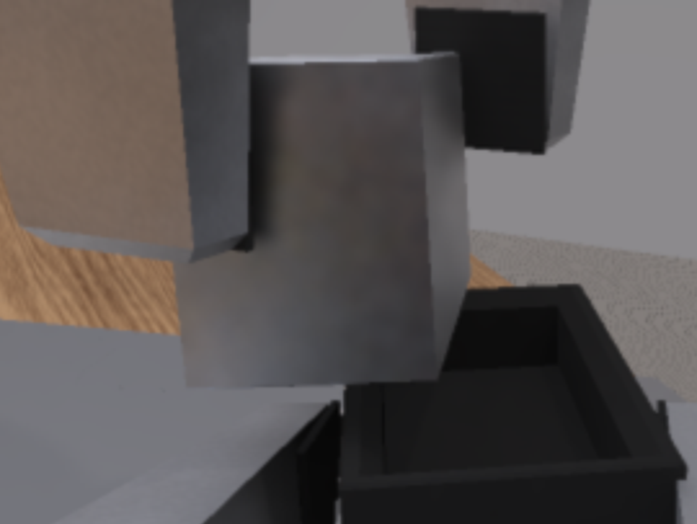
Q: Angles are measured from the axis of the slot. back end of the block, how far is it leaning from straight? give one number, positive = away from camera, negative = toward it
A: +5°
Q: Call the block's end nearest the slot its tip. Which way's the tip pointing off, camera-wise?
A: Toward the camera.
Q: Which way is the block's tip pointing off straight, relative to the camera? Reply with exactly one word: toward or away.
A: toward
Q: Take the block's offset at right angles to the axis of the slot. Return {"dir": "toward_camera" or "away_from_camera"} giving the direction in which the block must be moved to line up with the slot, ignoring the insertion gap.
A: {"dir": "toward_camera"}
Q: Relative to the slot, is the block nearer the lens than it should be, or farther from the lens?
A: Farther
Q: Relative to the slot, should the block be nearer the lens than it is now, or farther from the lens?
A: Nearer
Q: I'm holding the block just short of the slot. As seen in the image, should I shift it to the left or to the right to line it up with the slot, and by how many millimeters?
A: To the right, 14.1 mm
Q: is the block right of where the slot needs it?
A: no
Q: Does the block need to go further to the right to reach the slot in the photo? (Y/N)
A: Y
